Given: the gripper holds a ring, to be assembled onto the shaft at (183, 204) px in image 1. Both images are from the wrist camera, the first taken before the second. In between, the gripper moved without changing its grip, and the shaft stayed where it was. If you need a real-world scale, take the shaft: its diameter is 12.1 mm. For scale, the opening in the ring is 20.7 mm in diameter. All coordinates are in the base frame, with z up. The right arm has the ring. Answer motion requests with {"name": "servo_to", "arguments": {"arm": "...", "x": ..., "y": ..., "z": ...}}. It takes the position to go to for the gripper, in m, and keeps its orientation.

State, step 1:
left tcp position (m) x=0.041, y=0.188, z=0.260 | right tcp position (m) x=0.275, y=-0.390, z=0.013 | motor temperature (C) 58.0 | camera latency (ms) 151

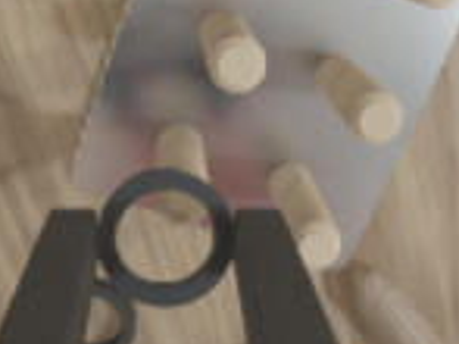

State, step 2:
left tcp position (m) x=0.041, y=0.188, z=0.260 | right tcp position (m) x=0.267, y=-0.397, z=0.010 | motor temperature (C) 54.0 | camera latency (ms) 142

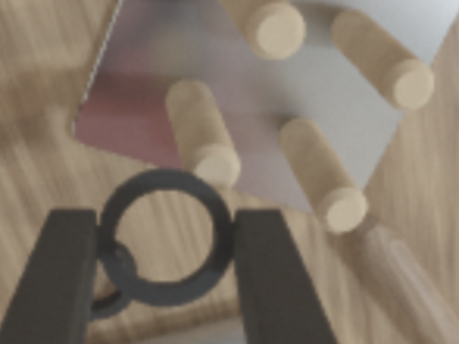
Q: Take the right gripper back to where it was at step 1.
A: {"name": "servo_to", "arguments": {"arm": "right", "x": 0.275, "y": -0.390, "z": 0.013}}
